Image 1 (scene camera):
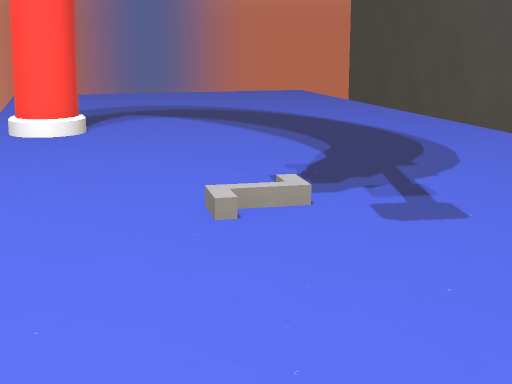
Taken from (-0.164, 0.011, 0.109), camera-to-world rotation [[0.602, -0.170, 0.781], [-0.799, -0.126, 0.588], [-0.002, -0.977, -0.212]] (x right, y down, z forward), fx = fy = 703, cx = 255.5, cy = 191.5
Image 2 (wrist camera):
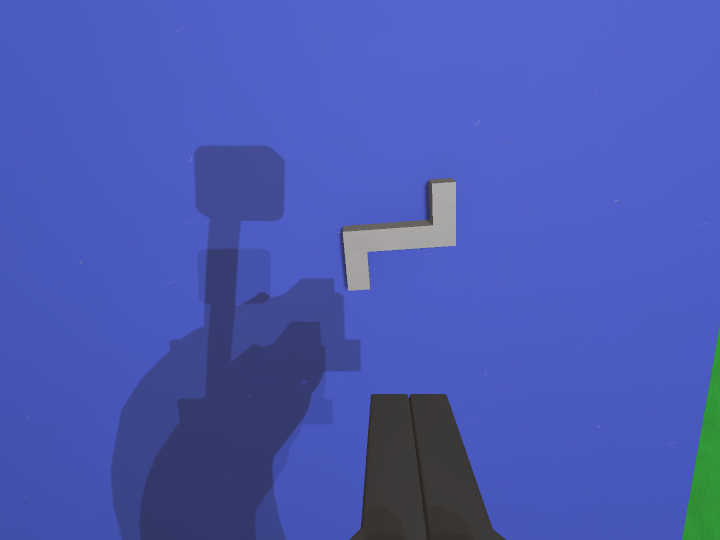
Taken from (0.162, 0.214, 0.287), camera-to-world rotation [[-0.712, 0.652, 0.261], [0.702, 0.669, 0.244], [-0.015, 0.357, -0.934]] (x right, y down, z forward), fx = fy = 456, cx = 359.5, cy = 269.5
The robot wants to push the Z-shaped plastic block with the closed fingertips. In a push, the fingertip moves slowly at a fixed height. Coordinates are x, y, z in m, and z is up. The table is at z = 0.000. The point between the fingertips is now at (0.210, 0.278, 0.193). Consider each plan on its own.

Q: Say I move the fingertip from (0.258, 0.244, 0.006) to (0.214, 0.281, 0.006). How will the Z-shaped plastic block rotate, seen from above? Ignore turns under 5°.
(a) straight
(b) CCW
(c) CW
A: a

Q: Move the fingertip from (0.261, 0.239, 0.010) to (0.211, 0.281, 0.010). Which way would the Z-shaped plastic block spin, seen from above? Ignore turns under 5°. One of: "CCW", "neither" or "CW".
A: neither

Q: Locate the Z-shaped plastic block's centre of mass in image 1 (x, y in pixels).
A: (258, 195)

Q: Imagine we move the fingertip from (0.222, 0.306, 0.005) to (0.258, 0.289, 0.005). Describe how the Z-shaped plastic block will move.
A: It slides, and turns clockwise by about 15° (seen from above).

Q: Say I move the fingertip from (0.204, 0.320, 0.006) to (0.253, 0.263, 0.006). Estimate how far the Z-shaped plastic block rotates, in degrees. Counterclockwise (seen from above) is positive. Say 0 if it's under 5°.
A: -24

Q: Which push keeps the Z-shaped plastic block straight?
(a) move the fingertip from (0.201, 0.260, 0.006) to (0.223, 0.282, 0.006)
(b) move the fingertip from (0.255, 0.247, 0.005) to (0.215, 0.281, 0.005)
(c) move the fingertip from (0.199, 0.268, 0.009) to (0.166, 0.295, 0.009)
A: (b)
